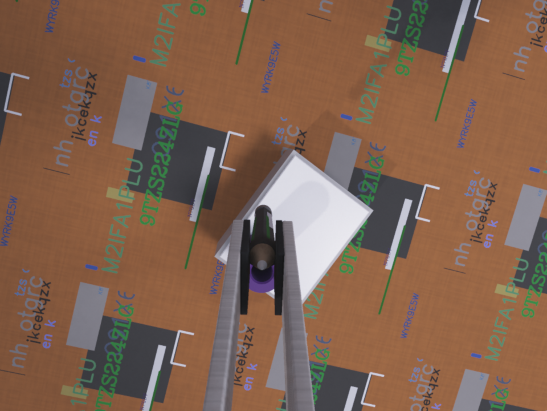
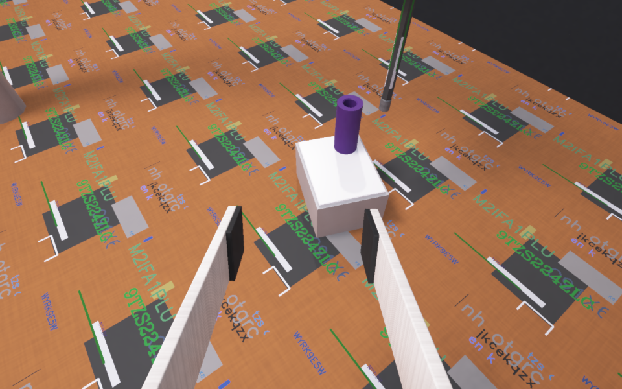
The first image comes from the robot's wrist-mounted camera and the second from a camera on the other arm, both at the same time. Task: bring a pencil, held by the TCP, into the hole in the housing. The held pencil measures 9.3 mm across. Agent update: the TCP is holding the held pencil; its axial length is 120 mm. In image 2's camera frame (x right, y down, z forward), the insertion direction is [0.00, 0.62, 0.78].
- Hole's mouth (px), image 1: (262, 271)
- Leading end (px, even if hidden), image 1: (263, 212)
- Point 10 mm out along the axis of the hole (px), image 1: (263, 276)
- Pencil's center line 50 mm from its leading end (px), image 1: (262, 227)
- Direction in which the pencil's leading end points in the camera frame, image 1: [-0.02, -0.11, 0.99]
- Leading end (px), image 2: (383, 109)
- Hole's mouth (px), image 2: (350, 102)
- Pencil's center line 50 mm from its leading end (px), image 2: (396, 55)
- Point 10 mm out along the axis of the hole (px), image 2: (351, 93)
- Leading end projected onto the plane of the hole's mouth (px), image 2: (382, 118)
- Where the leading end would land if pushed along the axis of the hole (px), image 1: (262, 210)

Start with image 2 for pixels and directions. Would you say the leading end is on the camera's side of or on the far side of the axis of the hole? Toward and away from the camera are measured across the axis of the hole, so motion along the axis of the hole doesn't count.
Camera's side

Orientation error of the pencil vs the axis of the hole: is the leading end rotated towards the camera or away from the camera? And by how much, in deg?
Towards, 3 deg

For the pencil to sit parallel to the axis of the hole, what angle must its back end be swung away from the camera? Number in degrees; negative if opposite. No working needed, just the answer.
-3

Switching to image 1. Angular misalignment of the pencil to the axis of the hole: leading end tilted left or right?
Right

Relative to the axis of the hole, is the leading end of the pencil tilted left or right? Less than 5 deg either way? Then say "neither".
neither

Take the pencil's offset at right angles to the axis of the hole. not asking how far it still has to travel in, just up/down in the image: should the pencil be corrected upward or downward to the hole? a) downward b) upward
a
